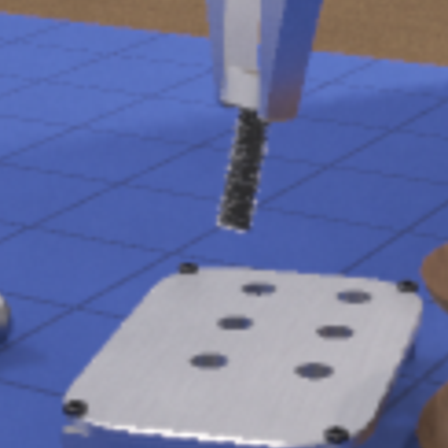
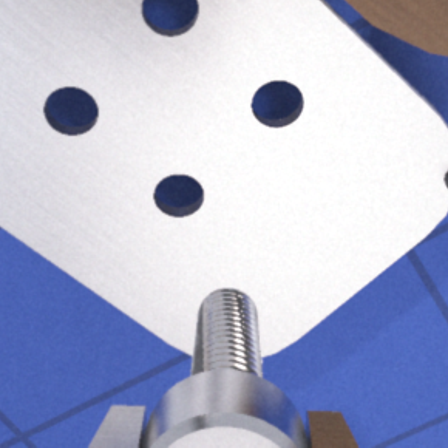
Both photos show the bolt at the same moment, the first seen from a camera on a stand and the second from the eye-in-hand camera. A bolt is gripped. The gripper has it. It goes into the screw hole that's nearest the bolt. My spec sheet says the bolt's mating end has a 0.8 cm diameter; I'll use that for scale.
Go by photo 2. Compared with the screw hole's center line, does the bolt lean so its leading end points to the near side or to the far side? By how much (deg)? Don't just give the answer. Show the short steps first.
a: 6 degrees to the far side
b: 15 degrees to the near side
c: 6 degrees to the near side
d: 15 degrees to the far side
If it were straight, the bolt would be seen about 41° from end-on
It's seen about 26° from end-on
Its tail end leans 41 - 26 = 15° to the near side, so its leading end points to the far side
Final answer: d
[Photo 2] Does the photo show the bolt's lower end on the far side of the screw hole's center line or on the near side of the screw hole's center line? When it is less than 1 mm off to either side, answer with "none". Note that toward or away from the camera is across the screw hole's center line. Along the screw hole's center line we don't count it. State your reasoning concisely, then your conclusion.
Photo 2: leading end at (228, 314), screw hole at (179, 195)
Photo 1: leading end at (233, 227), screw hole at (209, 361)
Let g be the gap along the axis, d the offset away from photo 2's camera, and s the offset to the right in photo 2
s ≈ 6.7 mm
In photo 2 it looks 15.0 mm out along the axis: 0.54 g + 0.84 d - 0.04 s = 15.0
In photo 1 it looks 28.0 mm out along the axis: 0.93 g - 0.19 d - 0.33 s = 28.0
Solving: g = 32.0 mm, d = -2.4 mm
Final answer: Near side
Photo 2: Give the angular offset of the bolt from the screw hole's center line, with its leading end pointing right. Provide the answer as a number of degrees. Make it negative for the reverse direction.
3
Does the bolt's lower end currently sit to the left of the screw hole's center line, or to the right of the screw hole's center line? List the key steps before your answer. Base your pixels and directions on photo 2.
Leading end at (228, 314), screw hole at (179, 195)
Gap along the axis ≈ 32.1 mm
Pushed straight in, it lands at (218, 182)
Its miss has a component of 39.6 px right
Scale that way ≈ 5.91 px/mm
Offset = 39.6 / 5.91 = 6.7 mm
Final answer: Right
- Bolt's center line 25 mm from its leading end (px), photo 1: (255, 110)
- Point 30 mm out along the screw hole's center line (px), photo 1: (208, 230)
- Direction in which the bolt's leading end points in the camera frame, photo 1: [-0.19, 0.98, 0.12]
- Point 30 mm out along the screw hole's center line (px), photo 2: (176, 319)
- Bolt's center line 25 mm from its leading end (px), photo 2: (225, 437)
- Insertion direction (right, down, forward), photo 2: [-0.04, -0.40, 0.92]
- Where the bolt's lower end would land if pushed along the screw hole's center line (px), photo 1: (234, 369)
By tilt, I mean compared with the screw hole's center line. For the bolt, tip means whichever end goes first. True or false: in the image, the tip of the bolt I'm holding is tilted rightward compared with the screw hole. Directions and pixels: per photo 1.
False
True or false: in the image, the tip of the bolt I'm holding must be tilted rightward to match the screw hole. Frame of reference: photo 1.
True
